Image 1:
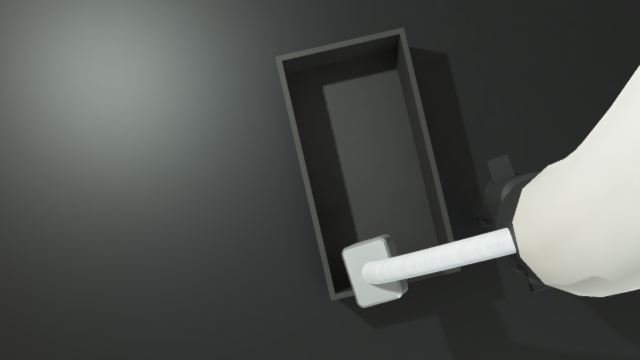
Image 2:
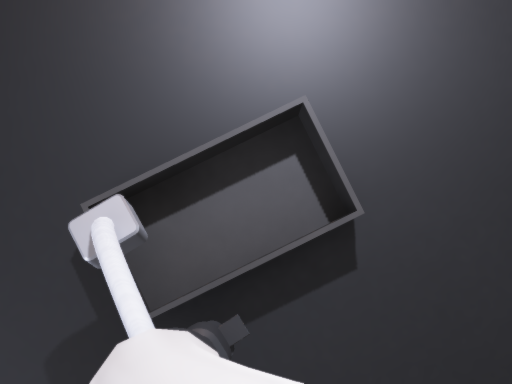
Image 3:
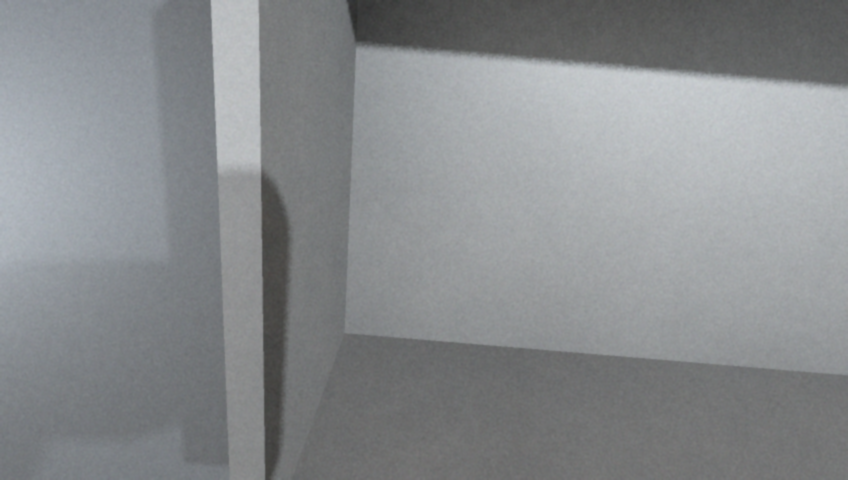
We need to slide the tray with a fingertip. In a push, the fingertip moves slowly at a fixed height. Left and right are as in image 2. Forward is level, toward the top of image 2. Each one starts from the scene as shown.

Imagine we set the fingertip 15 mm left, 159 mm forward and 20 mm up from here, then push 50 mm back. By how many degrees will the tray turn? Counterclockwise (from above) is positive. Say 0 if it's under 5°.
15

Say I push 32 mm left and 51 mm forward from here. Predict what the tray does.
It slides, and turns clockwise by about 15° (seen from above).

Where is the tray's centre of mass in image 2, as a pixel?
[224, 211]

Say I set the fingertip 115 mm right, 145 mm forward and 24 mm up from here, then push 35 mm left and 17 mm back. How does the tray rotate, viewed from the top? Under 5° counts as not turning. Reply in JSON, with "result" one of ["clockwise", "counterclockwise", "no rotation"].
{"result": "no rotation"}

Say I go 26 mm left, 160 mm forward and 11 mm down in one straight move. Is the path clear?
No

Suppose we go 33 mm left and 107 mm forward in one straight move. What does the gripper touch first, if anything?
The tray

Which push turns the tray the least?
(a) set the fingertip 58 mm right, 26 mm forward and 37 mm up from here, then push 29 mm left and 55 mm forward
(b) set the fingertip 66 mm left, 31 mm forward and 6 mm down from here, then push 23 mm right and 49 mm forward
(a)

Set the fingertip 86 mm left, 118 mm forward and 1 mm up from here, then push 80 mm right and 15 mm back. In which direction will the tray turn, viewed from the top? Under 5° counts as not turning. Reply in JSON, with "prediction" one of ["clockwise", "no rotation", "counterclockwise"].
{"prediction": "counterclockwise"}

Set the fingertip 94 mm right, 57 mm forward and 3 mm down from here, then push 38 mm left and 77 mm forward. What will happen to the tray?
It slides, and turns counterclockwise by about 35° (seen from above).

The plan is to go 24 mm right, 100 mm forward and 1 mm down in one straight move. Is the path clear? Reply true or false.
false
